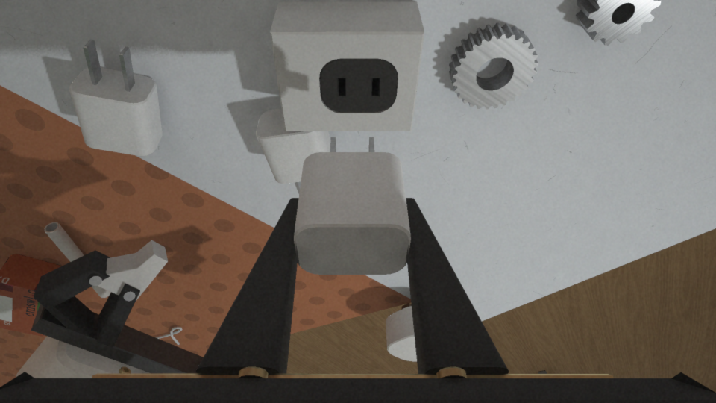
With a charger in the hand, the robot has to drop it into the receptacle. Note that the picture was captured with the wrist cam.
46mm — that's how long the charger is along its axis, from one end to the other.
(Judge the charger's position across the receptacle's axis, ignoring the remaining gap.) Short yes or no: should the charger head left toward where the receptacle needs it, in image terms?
No
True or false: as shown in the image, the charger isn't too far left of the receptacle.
False
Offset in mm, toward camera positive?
-4.2 mm
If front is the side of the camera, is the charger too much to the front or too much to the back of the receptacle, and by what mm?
Too much to the back, 4.2 mm.
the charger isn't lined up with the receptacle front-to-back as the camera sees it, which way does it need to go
forward, toward the camera
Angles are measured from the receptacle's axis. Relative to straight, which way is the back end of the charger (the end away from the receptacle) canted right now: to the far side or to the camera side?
Camera side
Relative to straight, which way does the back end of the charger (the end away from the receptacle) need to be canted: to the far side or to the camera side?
Far side
